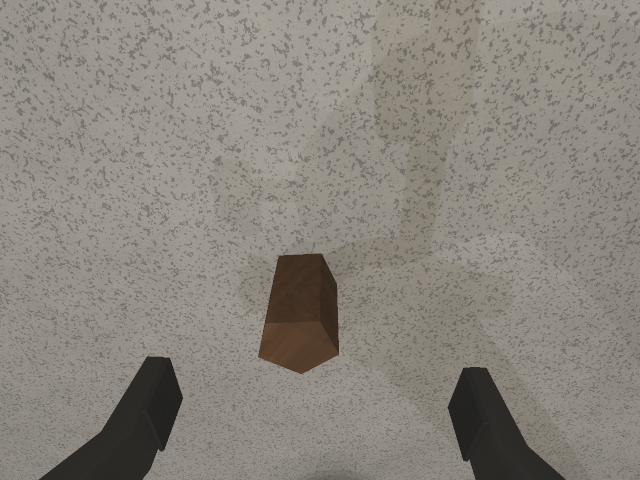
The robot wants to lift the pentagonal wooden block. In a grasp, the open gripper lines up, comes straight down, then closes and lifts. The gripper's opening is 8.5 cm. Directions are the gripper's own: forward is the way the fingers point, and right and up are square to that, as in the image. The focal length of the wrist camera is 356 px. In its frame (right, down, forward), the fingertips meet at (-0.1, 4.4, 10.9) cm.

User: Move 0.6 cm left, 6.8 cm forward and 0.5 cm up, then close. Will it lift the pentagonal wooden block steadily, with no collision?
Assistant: No.

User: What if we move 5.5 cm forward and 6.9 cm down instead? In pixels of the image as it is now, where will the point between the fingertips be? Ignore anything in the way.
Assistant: (316, 369)

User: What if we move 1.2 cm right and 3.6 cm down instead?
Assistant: (347, 443)

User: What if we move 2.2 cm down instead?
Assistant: (314, 422)
